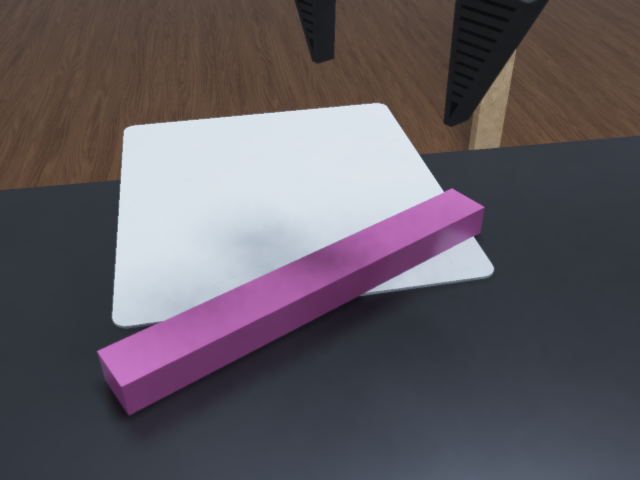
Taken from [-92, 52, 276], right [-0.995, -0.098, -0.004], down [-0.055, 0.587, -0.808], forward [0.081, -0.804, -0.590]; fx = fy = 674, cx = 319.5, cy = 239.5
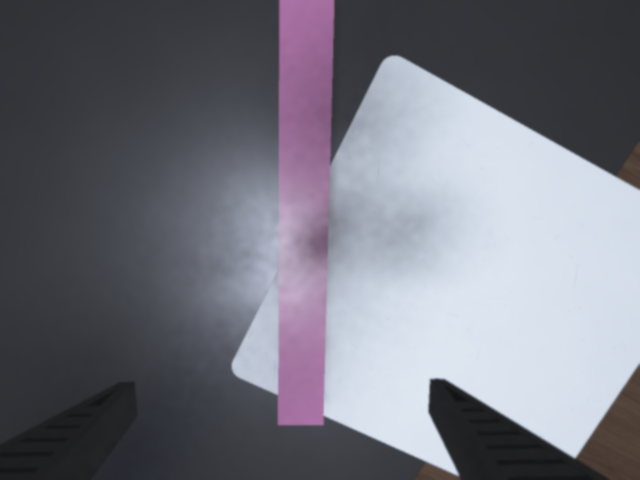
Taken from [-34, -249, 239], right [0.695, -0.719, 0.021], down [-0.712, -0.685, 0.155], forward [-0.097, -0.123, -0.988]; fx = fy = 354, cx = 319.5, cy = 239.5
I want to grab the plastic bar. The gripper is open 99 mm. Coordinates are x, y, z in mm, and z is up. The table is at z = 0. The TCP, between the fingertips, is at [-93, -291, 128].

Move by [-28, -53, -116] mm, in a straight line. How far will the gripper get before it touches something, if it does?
All the way

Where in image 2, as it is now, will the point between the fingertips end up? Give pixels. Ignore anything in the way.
[325, 372]

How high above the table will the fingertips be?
12 mm

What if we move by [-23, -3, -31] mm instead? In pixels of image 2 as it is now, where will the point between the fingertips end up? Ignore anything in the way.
[259, 394]

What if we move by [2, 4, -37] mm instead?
[286, 339]
